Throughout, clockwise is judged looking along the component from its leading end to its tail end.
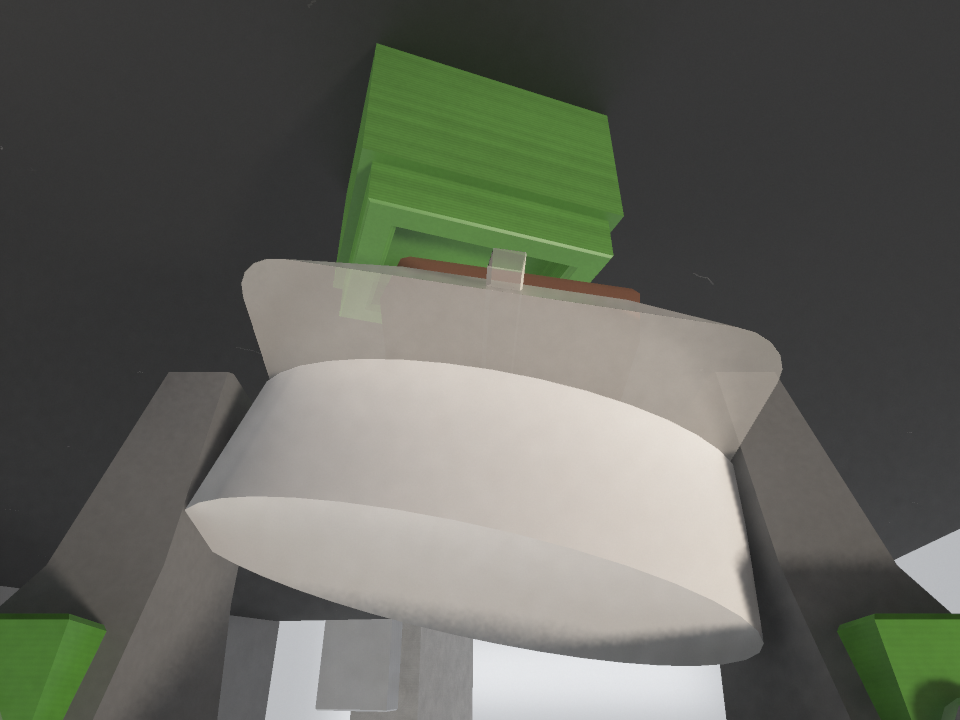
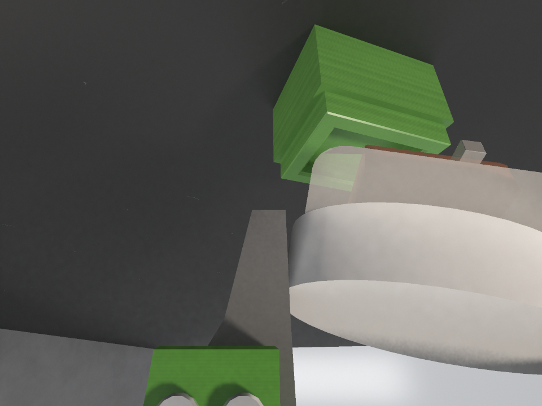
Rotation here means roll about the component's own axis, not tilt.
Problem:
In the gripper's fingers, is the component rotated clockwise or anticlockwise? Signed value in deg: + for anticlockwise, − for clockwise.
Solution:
+2
